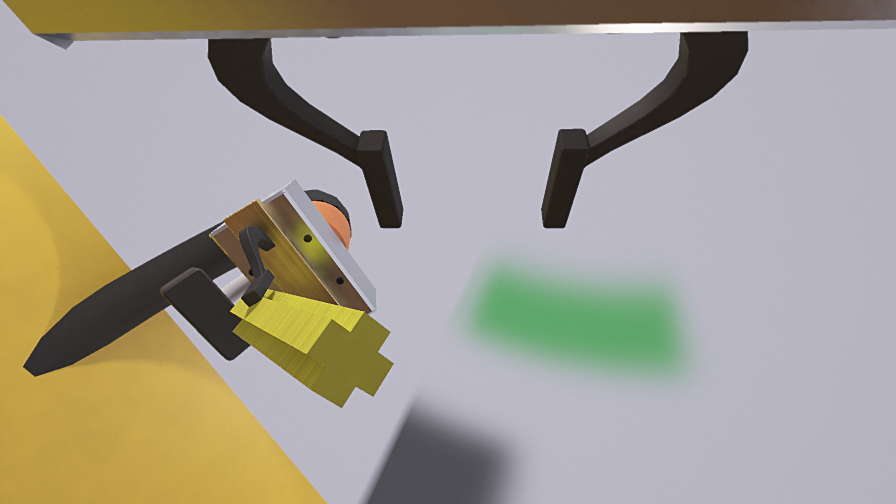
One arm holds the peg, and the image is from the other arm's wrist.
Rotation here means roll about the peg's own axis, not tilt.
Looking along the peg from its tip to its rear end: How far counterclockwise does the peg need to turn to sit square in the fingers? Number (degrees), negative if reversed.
-14
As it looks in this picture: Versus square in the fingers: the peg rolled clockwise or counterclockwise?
counterclockwise
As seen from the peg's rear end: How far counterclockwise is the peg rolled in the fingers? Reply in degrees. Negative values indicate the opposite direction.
-14
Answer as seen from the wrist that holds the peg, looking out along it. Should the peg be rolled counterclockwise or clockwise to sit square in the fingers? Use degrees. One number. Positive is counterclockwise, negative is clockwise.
14
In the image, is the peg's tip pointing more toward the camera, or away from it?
toward
